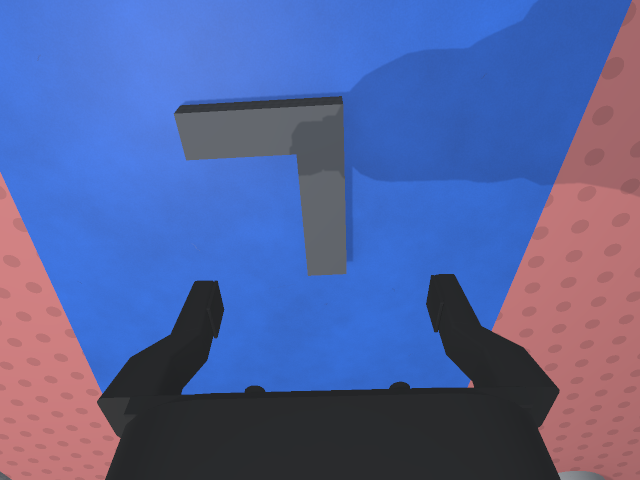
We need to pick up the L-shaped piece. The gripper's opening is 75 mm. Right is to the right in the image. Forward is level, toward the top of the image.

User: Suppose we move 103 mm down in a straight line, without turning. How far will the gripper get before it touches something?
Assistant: About 97 mm
